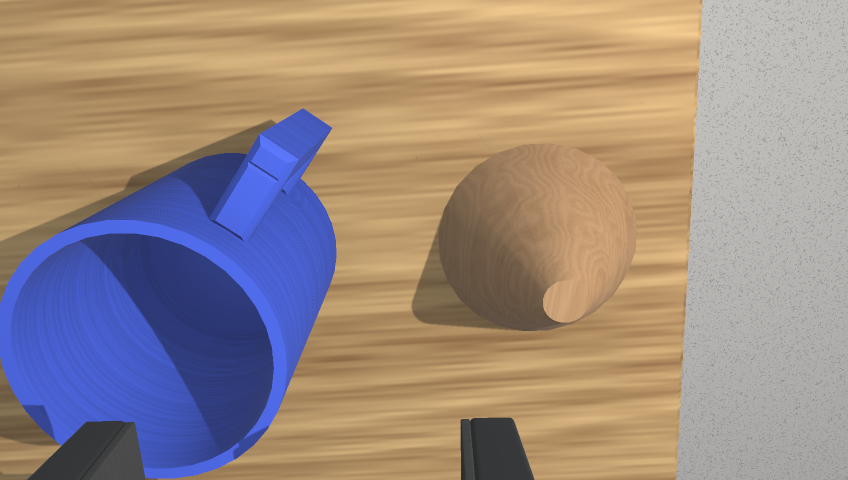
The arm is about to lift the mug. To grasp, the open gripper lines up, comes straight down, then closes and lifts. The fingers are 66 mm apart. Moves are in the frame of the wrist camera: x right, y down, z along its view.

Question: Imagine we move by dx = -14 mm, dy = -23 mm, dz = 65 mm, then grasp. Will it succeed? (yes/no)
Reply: yes

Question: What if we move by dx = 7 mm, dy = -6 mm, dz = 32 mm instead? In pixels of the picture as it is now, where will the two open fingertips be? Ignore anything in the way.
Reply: [223, 395] and [480, 393]

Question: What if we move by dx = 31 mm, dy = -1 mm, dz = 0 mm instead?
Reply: [290, 454] and [610, 452]

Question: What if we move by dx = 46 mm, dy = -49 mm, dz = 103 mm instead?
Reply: [391, 229] and [571, 227]

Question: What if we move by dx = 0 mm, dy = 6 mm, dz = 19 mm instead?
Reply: [178, 458] and [456, 456]
